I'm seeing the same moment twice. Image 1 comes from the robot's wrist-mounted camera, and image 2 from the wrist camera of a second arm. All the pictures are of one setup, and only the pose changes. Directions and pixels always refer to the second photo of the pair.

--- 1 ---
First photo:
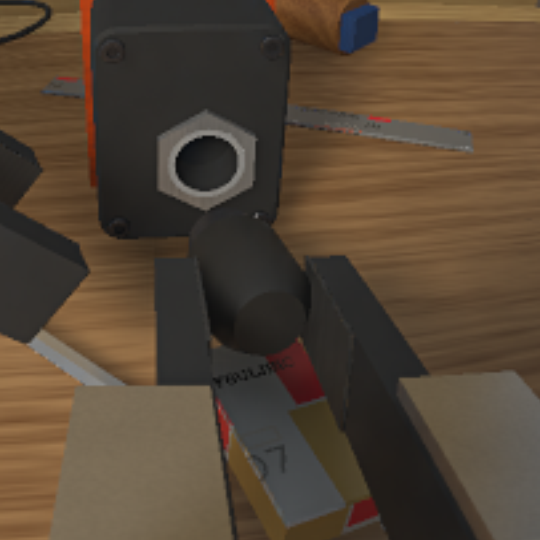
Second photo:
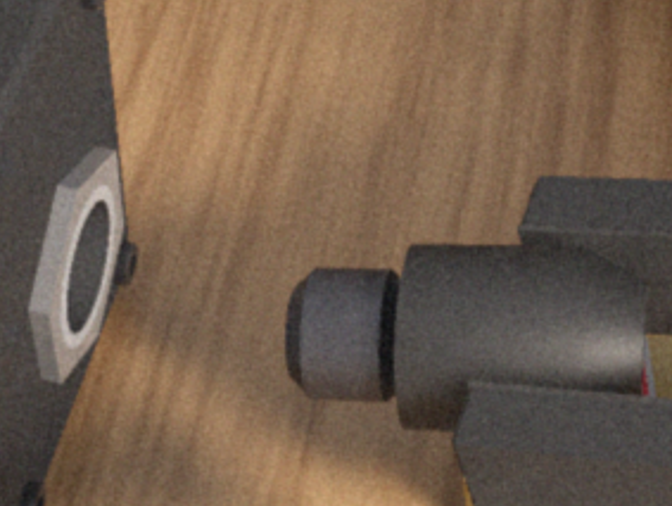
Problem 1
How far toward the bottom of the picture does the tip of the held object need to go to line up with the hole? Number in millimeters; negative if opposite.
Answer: -2.4
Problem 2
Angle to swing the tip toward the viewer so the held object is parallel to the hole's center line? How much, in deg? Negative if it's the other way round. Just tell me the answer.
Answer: +5
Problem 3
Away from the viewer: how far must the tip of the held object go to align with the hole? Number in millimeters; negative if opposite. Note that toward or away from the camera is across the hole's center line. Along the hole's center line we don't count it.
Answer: -3.6
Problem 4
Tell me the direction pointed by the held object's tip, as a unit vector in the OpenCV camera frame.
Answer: [-0.96, -0.05, 0.27]

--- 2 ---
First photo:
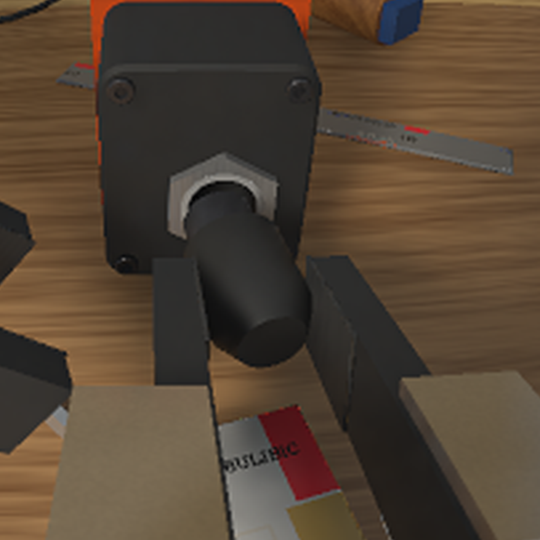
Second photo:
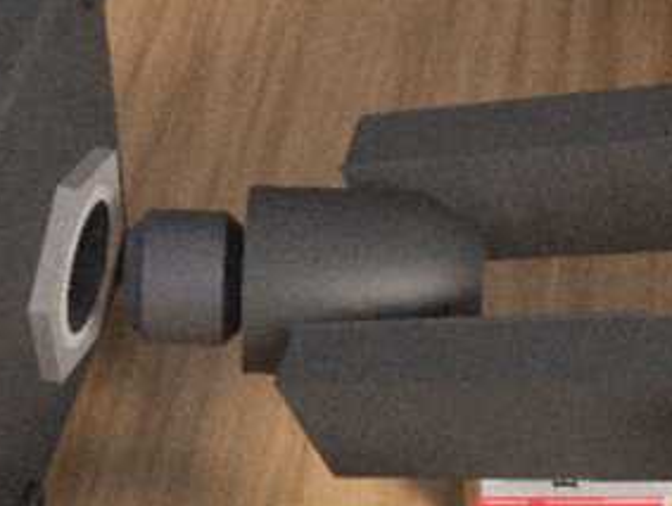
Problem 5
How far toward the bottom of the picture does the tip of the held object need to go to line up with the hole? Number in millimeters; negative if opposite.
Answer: 0.0
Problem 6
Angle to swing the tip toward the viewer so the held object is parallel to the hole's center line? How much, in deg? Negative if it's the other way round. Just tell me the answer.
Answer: -7
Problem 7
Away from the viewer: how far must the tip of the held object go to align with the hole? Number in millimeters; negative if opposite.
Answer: +4.6
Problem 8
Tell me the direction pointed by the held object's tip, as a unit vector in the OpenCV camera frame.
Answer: [-1.00, -0.04, 0.06]

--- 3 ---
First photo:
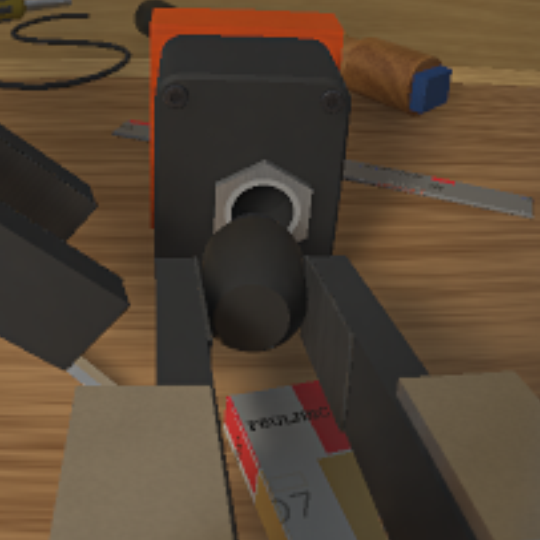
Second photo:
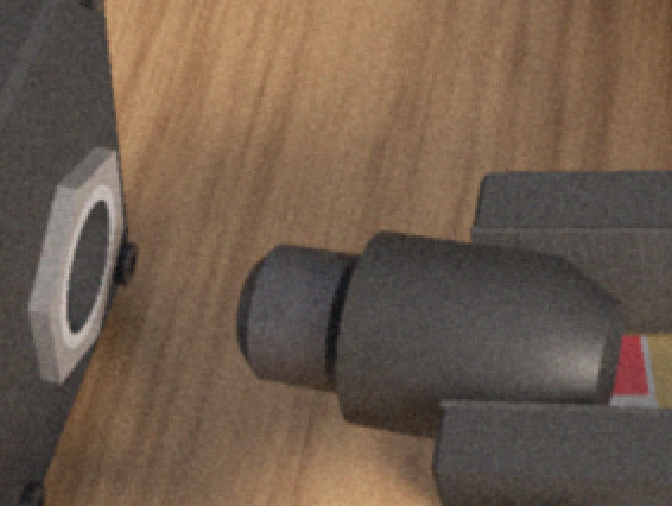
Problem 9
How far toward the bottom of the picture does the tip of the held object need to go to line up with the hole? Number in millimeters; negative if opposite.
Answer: -0.6
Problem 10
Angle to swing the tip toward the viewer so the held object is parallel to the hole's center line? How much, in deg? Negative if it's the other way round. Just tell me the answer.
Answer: +11
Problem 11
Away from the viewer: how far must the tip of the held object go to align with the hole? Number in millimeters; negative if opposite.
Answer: +6.1
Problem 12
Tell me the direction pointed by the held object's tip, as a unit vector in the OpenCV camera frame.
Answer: [-0.91, -0.18, 0.36]

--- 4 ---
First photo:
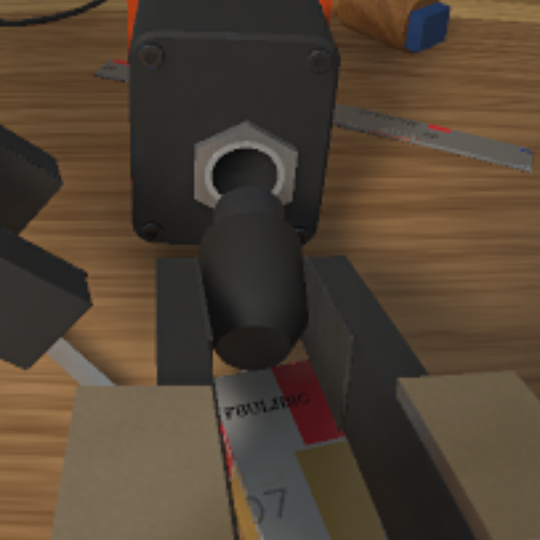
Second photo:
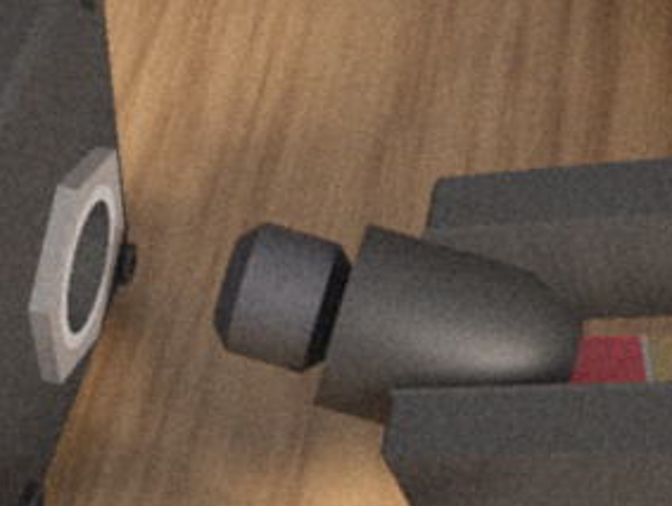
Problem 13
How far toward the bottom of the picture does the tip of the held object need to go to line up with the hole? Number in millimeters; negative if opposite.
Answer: +1.9
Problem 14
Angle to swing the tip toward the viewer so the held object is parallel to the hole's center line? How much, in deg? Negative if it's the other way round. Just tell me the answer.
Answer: -5
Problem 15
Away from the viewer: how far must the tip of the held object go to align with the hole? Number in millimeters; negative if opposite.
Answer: +2.9
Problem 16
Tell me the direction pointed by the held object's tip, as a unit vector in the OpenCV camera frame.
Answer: [-0.95, -0.29, 0.08]

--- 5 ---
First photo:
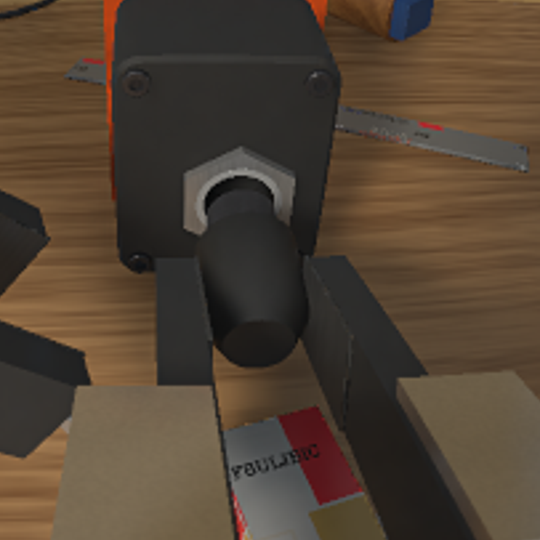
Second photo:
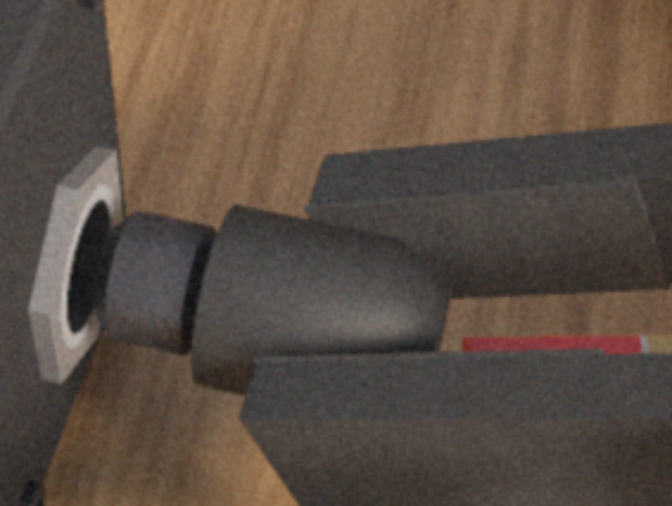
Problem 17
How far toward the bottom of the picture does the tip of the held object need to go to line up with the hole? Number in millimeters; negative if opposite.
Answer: 0.0
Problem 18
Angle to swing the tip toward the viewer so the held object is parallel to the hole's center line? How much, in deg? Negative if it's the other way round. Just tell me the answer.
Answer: 0
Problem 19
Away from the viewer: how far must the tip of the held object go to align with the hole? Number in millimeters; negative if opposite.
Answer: 0.0
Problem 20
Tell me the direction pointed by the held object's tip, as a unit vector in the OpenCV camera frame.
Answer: [-0.96, -0.22, 0.17]

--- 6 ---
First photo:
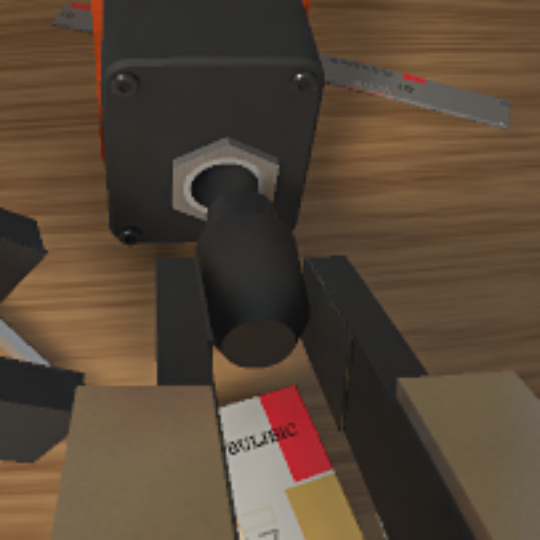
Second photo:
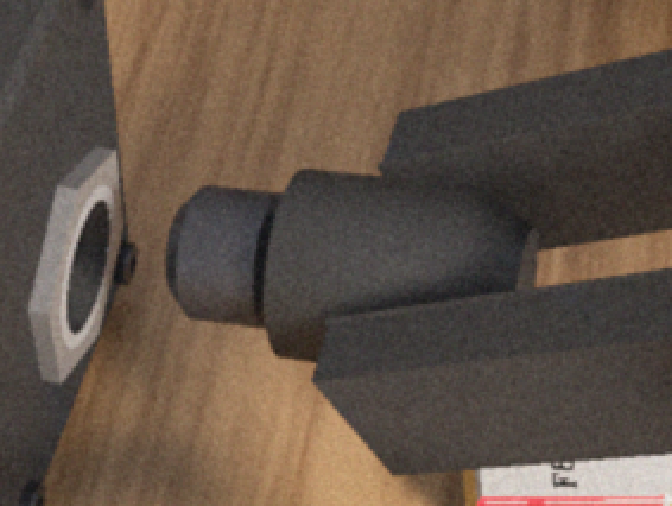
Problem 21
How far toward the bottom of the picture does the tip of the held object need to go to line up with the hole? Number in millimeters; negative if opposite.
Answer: +4.4
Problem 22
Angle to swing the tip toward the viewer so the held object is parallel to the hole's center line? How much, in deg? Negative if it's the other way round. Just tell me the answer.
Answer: +8
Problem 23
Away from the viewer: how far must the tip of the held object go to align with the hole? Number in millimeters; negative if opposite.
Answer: +2.2
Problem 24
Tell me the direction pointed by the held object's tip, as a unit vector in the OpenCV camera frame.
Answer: [-0.94, -0.15, 0.32]
